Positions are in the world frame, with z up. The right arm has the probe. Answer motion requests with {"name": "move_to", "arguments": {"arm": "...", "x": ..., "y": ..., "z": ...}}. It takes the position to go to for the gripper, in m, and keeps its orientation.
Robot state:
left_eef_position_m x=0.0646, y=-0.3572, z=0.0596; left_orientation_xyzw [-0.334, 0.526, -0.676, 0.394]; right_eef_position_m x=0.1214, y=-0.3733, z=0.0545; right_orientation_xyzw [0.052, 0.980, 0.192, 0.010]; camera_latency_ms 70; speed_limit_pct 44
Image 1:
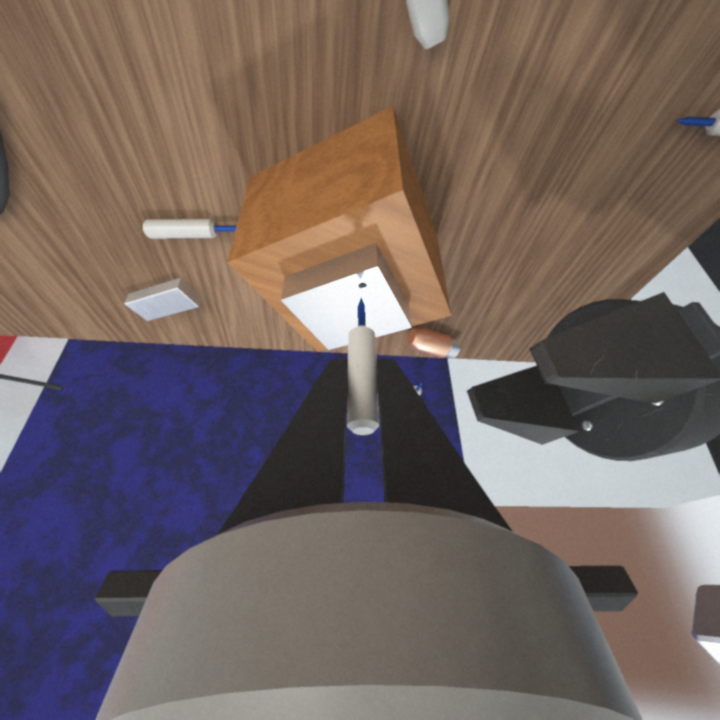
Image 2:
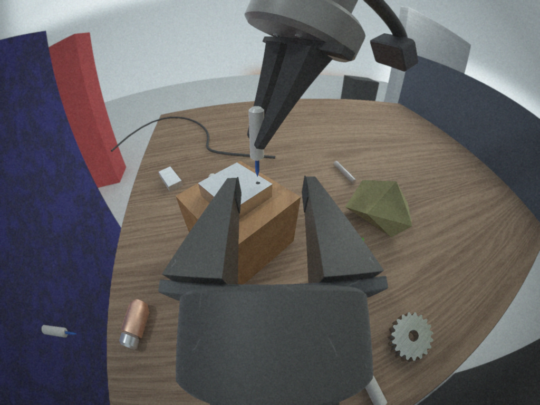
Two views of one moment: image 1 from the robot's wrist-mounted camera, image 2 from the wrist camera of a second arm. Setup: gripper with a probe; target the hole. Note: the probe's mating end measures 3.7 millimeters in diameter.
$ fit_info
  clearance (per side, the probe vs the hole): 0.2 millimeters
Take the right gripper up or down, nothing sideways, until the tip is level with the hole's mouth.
{"name": "move_to", "arguments": {"arm": "right", "x": 0.1214, "y": -0.3733, "z": 0.0482}}
